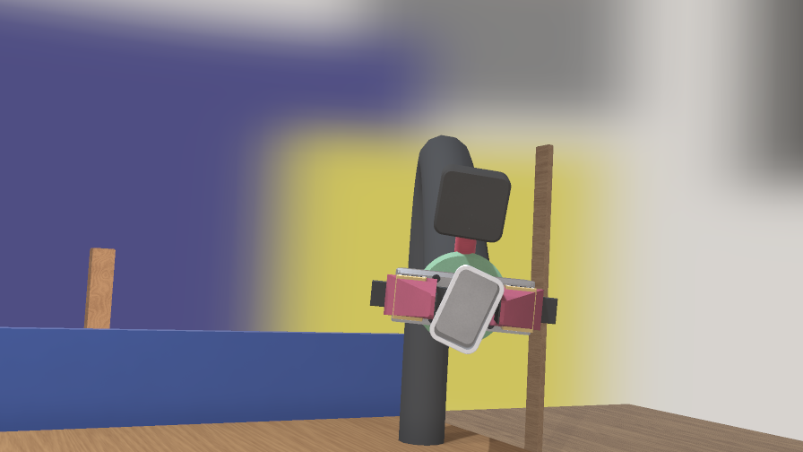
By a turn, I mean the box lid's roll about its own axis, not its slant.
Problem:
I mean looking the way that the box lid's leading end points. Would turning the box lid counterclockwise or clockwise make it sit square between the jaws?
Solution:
clockwise
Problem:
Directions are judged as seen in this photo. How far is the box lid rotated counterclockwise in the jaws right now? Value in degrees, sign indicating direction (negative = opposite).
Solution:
-20
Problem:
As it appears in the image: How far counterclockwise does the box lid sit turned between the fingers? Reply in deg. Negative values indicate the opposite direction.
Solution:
-20
